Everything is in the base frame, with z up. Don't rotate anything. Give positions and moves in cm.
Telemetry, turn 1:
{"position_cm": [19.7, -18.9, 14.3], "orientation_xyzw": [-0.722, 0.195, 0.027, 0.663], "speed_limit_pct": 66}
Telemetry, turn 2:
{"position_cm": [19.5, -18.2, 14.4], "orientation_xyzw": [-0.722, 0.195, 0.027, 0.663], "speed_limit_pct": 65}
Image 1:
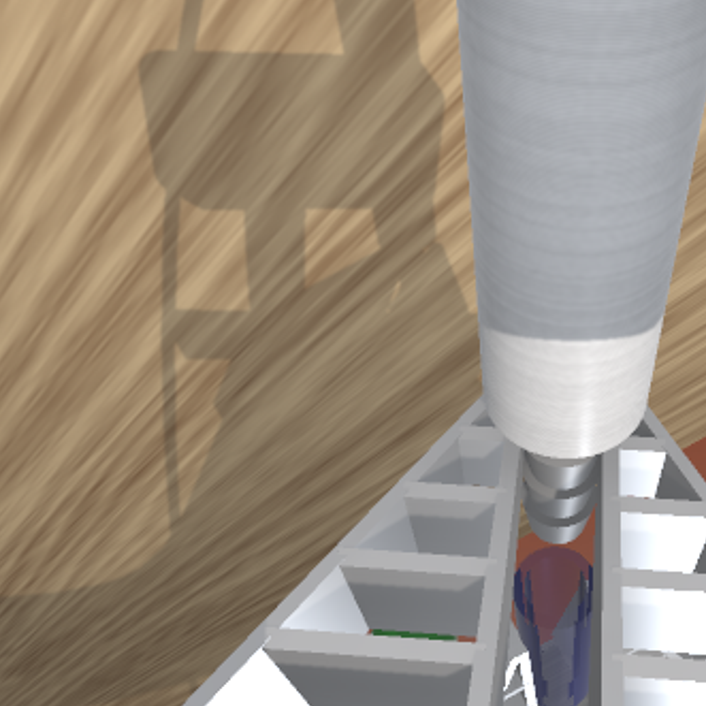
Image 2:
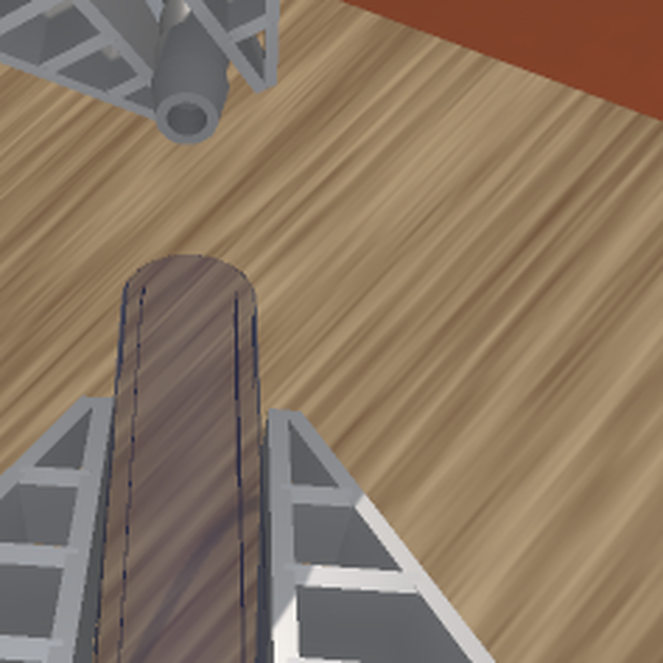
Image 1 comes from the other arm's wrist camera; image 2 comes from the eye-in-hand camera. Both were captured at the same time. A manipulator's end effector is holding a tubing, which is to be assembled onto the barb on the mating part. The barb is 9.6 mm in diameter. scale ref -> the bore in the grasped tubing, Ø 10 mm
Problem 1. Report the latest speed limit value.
65%

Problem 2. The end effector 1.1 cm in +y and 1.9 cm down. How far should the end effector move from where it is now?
[0.0, 1.1, -1.9]
